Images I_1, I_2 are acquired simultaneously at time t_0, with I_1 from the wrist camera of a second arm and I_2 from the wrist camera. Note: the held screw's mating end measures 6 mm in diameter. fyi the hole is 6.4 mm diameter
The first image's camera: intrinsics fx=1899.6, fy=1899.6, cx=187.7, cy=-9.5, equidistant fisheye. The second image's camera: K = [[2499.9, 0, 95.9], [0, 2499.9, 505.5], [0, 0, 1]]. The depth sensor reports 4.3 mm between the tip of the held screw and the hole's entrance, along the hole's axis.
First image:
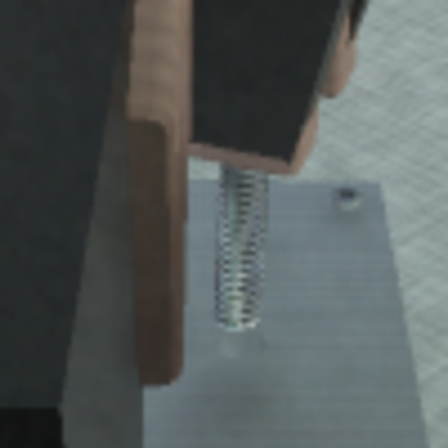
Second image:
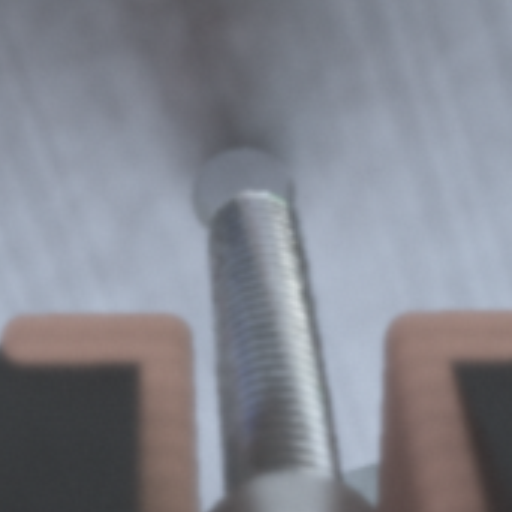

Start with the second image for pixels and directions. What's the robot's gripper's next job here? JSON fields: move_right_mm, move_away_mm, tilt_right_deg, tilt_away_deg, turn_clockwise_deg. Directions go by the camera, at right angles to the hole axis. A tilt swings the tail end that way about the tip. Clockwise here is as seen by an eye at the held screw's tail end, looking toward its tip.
{"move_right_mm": -0.5, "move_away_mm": -0.7, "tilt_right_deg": 0, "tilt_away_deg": -1, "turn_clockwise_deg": 0}

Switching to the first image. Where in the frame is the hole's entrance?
(241, 343)

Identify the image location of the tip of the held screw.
(236, 317)

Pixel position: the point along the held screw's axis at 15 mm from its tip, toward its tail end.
(241, 217)

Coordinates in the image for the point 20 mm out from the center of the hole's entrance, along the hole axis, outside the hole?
(249, 211)

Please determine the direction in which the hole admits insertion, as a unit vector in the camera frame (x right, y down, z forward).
[-0.04, 0.89, 0.45]

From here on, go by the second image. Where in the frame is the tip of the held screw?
(255, 233)

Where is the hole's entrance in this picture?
(243, 196)

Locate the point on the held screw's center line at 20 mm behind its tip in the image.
(272, 386)

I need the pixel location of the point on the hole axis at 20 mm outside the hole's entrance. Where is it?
(256, 338)

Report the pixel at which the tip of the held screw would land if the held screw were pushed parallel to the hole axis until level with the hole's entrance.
(252, 205)

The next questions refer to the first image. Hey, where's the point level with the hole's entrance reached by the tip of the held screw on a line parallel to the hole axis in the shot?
(235, 345)
